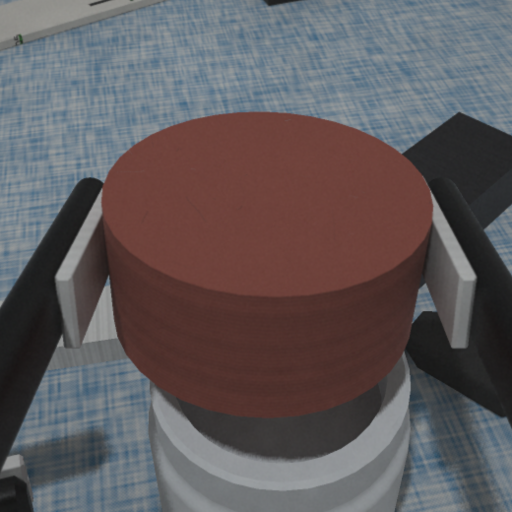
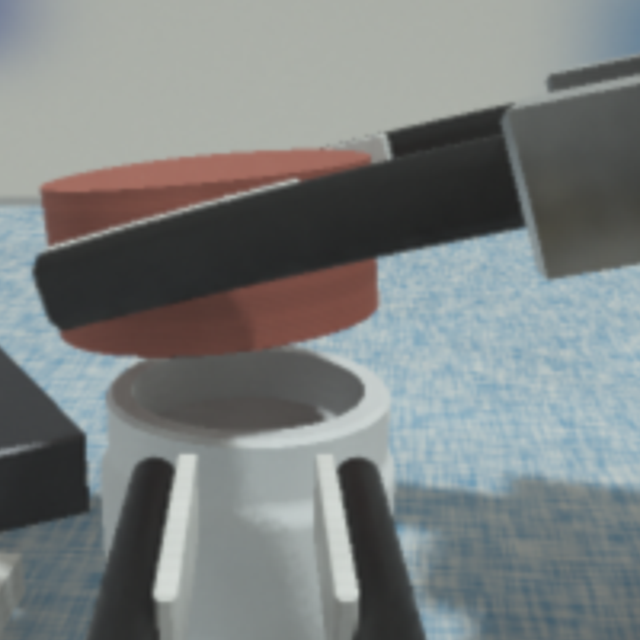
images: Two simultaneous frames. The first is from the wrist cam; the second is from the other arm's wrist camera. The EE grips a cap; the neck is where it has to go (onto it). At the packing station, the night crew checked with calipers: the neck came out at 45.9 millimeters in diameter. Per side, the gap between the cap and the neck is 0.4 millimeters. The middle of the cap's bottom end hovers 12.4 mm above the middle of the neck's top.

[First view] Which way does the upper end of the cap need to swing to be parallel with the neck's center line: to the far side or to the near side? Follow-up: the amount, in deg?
6.3° to the near side
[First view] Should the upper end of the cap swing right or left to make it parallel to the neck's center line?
Left
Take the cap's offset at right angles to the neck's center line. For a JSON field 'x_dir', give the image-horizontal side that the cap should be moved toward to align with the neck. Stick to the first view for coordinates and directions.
right
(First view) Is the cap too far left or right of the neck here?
left
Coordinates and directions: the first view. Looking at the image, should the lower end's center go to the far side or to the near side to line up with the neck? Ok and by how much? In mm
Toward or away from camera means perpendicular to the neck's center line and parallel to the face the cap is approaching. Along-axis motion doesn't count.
3.9 mm to the near side
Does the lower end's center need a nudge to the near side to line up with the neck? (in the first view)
Yes
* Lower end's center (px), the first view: (263, 302)
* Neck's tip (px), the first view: (279, 366)
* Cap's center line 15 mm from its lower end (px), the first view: (266, 231)
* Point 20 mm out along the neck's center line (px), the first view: (281, 289)
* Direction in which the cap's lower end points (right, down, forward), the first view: [-0.03, 0.82, 0.58]
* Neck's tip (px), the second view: (248, 385)
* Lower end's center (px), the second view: (218, 314)
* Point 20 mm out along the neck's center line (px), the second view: (249, 265)
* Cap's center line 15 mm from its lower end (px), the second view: (209, 219)
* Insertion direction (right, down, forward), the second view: [-0.01, 0.89, 0.46]
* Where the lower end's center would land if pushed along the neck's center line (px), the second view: (218, 388)
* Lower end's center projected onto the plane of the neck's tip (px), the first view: (263, 349)
